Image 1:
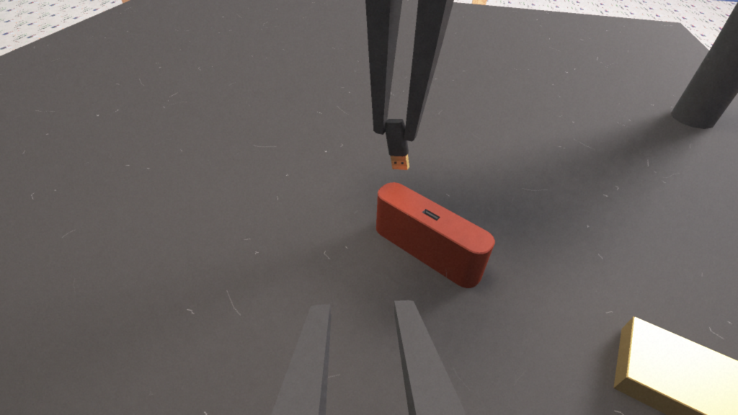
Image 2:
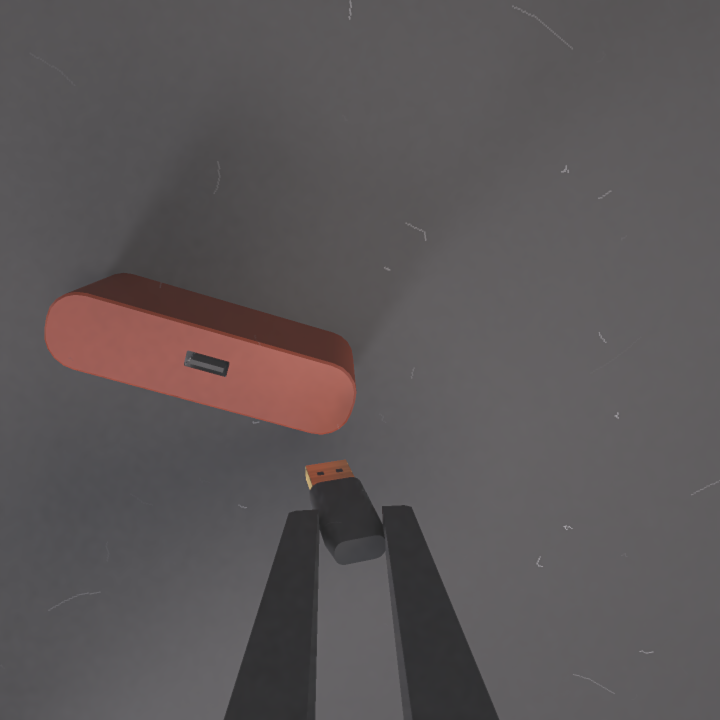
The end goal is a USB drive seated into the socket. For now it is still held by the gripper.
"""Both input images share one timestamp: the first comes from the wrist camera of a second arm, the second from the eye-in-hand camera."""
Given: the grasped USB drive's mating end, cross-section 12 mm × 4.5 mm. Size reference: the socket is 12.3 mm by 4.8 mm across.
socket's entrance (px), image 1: [431, 214]
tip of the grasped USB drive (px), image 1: [400, 168]
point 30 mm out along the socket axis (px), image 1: [437, 180]
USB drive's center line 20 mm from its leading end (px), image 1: [397, 143]
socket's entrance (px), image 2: [206, 363]
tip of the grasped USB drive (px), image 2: [326, 469]
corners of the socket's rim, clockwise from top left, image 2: [187, 350], [230, 362], [226, 377], [183, 365]
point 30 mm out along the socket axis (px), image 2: [179, 401]
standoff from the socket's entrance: 8.0 mm
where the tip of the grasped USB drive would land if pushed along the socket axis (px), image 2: [326, 456]
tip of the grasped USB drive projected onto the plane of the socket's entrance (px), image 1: [399, 176]

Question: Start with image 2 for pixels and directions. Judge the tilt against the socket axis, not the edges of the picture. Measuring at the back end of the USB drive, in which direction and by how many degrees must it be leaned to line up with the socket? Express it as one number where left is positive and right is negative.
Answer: +13.2°

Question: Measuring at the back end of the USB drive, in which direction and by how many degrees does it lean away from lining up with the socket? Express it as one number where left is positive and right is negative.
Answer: -13.2°

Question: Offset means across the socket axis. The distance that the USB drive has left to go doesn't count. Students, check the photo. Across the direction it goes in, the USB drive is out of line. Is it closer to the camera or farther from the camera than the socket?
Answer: Farther

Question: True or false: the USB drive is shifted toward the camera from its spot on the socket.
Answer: False

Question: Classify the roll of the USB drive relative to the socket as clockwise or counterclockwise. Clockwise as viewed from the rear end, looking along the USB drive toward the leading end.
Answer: counterclockwise

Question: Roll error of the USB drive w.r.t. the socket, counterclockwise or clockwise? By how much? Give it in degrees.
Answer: 19.2° counterclockwise
